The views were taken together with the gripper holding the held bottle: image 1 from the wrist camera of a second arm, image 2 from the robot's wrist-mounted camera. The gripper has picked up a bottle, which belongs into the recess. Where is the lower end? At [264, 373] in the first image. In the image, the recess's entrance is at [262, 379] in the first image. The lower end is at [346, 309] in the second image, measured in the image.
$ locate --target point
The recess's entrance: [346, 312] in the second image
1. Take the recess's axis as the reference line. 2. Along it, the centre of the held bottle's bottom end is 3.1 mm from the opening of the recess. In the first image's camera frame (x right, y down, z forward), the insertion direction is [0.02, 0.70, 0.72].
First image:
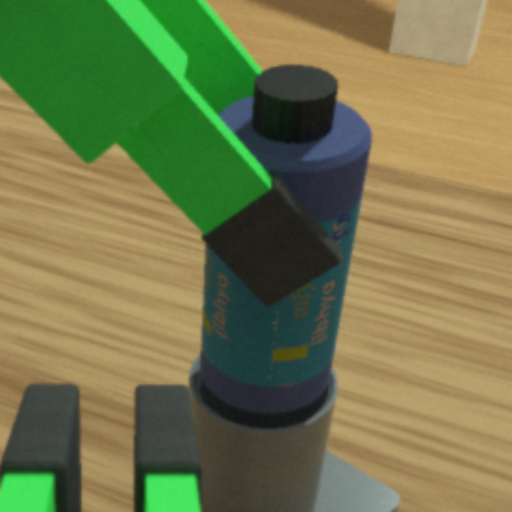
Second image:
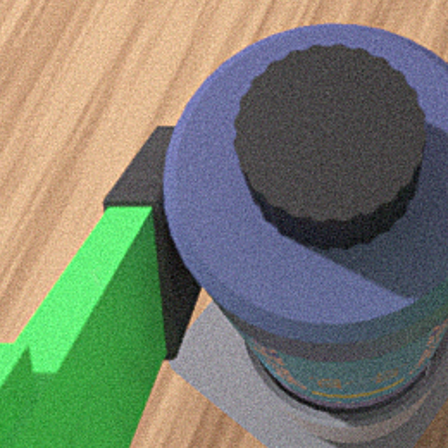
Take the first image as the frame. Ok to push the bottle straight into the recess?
Yes. It's lined up and straight, so push it straight in.
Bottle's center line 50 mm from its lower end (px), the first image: [277, 250]
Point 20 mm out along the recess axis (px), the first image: [267, 334]
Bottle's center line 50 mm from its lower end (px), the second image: [341, 251]
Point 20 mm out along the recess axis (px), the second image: [344, 294]
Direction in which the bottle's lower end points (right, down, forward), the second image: [0.01, 0.34, 0.94]
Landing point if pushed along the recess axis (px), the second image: [346, 312]
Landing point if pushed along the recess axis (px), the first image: [263, 379]
